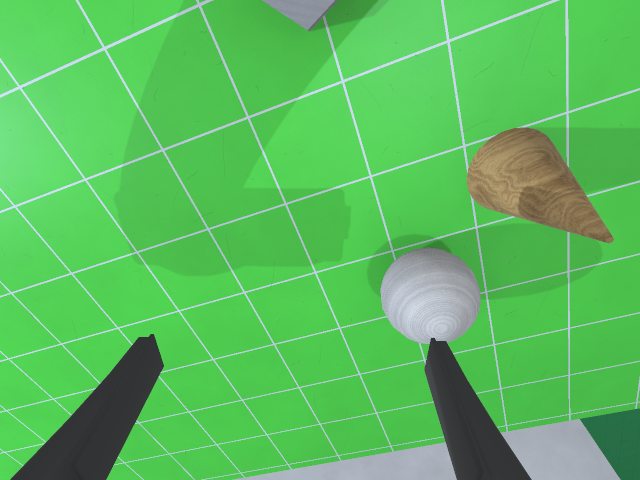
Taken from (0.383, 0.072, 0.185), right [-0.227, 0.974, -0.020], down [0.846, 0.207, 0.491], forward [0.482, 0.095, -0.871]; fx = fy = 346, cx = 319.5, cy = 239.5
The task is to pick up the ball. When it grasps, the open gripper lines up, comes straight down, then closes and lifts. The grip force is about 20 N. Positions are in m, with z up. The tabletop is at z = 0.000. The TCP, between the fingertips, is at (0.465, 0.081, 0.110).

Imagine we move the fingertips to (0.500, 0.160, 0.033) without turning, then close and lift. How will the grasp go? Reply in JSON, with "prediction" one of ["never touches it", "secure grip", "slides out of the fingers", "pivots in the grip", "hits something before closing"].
{"prediction": "secure grip"}

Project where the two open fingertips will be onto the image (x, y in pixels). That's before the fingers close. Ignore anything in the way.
(357, 313) and (502, 315)

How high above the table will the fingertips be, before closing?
0.033 m

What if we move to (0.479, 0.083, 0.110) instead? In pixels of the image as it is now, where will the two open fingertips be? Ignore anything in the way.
(168, 382) and (418, 386)

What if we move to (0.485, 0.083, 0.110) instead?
(165, 393) and (410, 397)
